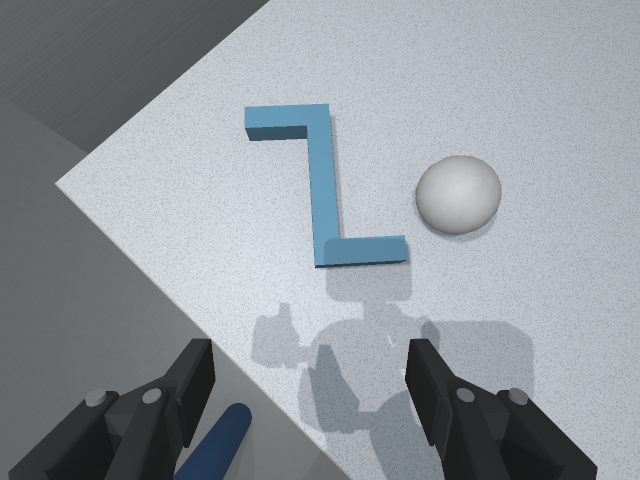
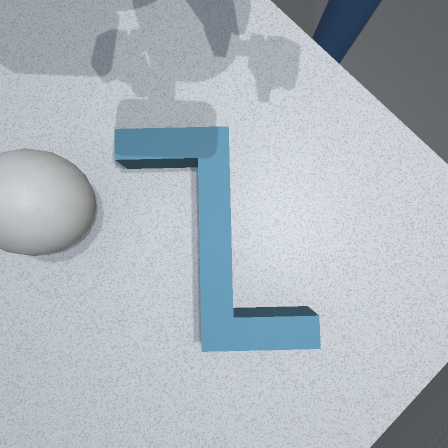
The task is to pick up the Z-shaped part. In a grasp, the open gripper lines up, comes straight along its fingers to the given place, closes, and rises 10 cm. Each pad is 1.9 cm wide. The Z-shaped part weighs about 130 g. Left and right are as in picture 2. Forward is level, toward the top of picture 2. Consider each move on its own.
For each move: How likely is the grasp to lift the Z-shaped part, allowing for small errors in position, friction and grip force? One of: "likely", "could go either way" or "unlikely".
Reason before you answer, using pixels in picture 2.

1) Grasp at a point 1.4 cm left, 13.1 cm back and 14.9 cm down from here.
Open fingertips: (166, 237) and (266, 242)
Their height above the table: 1.1 cm
Way in: clear.
The fingers overlap it by 2.0 cm from their tips.
Width at the pads: 2.3 cm
Once gripped, the pads press on it head-on.
Weight: about 130 g
Center of mass: (215, 236)
The pads can hold that.
Answer: likely

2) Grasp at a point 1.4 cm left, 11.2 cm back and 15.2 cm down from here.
Open fingertips: (167, 213) and (265, 217)
Their height above the table: 0.9 cm
Way in: clear.
The fingers overlap it by 2.3 cm from their tips.
Width at the pads: 2.3 cm
Once gripped, the pads press on it head-on.
Weight: about 130 g
Center of mass: (215, 236)
The pads can hold that.
Answer: likely

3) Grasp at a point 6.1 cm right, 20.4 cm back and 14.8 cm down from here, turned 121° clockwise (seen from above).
Open fingertips: (292, 387) and (348, 300)
Their height above the table: 1.3 cm
Way in: clear.
The fingers overlap it by 0.7 cm from their tips.
They meet a corner or a slope.
That's too steep for friction to hold.
Answer: unlikely

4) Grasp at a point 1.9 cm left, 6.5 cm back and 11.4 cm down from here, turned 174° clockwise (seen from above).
Open fingertips: (145, 135) and (265, 128)
Their height above the table: 4.7 cm
Way in: clear.
Between the pads: nothing. They close 2.1 cm short of it.
Answer: unlikely

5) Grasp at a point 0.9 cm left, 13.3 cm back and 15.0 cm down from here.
Open fingertips: (173, 240) and (272, 244)
Their height above the table: 1.0 cm
Way in: clear.
The fingers overlap it by 2.1 cm from their tips.
Width at the pads: 2.2 cm
Once gripped, the pads press on it head-on.
Weight: about 130 g
Center of mass: (215, 236)
The pads can hold that.
Answer: likely

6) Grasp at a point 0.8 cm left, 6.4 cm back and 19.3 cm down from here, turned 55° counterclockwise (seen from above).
Open fingertips: (199, 197) and (248, 135)
Their height above the table: -3.2 cm
Way in: a finger hits the Z-shaped part at (141, 149).
Answer: unlikely

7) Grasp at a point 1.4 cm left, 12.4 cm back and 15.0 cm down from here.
Open fingertips: (165, 229) and (265, 233)
Their height above the table: 1.1 cm
Way in: clear.
The fingers overlap it by 2.1 cm from their tips.
Width at the pads: 2.3 cm
Once gripped, the pads press on it head-on.
Weight: about 130 g
Center of mass: (215, 236)
The pads can hold that.
Answer: likely

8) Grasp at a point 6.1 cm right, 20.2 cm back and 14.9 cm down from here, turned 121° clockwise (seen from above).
Open fingertips: (292, 382) and (347, 296)
Their height above the table: 1.1 cm
Way in: clear.
The fingers overlap it by 0.8 cm from their tips.
They meet a corner or a slope.
That's too steep for friction to hold.
Answer: unlikely
